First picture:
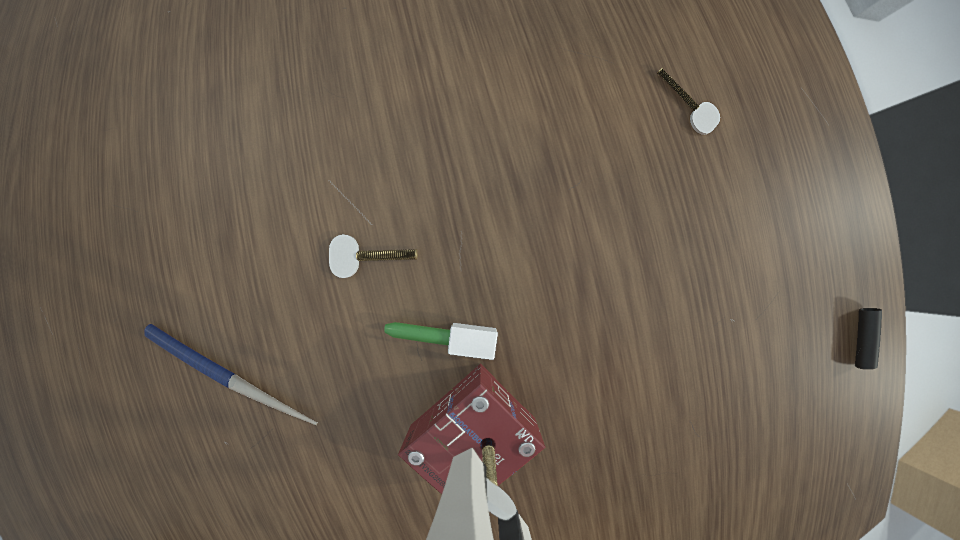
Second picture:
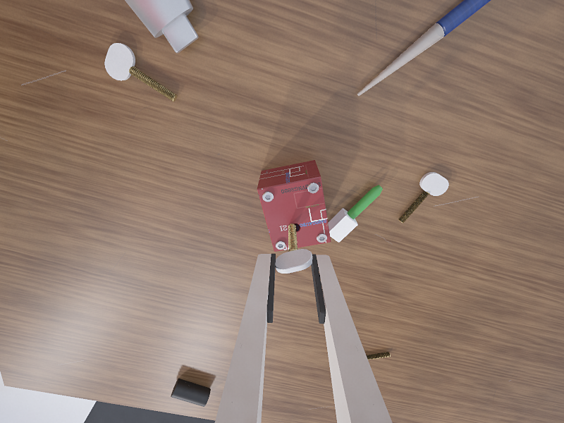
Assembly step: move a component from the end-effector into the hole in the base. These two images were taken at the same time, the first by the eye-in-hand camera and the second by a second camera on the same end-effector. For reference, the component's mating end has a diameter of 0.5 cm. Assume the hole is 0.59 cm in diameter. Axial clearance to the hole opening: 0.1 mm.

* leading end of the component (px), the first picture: (488, 450)
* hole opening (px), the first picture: (487, 444)
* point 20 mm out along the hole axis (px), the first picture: (488, 468)
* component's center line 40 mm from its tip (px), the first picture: (490, 505)
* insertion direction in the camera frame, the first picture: [0.00, 0.00, 1.00]
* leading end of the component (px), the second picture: (291, 226)
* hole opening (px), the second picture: (295, 228)
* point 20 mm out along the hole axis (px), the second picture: (297, 246)
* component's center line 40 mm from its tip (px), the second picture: (293, 267)
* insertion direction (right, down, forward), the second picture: [0.01, -0.45, 0.89]
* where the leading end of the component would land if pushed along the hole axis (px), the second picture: (291, 226)
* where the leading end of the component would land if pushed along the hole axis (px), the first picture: (488, 450)
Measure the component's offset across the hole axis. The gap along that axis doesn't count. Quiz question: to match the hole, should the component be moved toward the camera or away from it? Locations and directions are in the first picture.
Toward it
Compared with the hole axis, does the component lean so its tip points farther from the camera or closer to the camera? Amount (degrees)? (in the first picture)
0°
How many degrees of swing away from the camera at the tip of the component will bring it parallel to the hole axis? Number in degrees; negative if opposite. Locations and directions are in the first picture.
0
